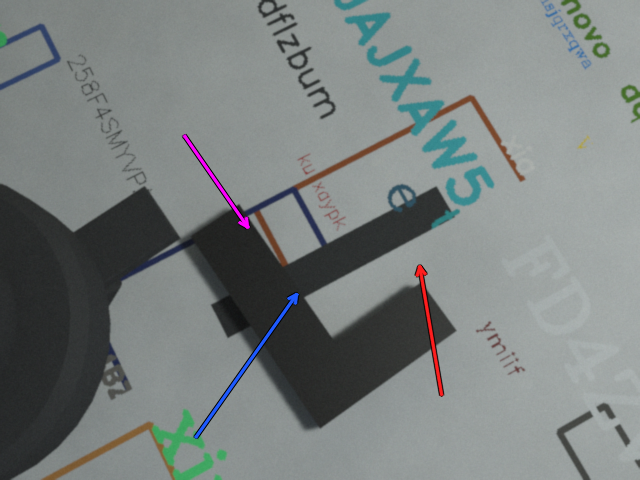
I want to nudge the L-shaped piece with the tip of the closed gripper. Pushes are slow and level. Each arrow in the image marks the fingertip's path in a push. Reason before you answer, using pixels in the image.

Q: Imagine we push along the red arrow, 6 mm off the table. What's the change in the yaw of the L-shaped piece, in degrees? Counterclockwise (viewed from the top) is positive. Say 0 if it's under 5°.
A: Center of mass: (315, 321)
Path: (441, 394) to (419, 266)
Looking along the push, its line passes 50 mm right of the center of mass.
Pushing on the right turns it counterclockwise.
Answer: 32
